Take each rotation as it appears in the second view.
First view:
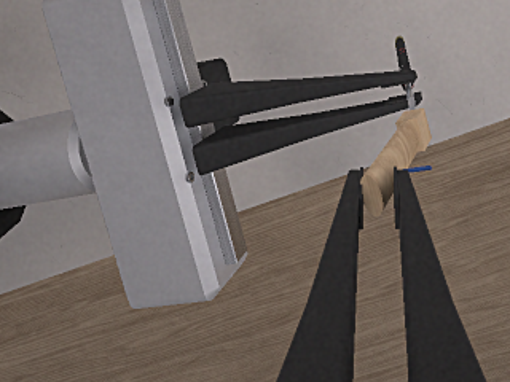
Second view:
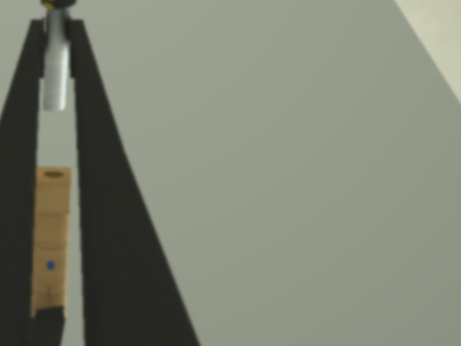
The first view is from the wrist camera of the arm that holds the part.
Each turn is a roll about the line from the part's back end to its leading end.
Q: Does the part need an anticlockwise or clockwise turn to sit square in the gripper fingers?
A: anticlockwise
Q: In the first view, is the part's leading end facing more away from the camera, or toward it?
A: away
